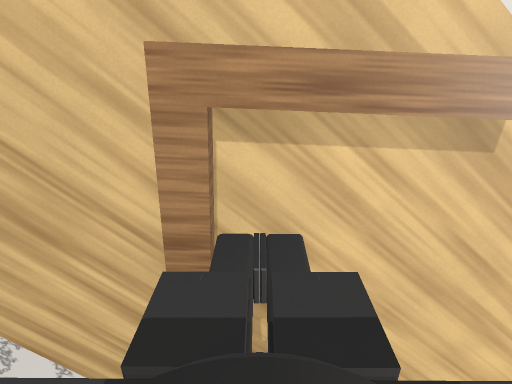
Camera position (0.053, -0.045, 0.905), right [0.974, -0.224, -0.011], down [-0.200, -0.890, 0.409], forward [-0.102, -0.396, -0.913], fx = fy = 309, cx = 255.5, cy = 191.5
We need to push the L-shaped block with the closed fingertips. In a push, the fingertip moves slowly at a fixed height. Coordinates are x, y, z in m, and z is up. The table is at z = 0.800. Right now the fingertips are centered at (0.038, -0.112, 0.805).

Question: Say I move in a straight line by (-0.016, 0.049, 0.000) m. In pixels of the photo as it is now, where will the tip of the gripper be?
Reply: (178, 133)

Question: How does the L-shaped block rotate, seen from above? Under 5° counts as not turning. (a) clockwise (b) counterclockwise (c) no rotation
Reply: a
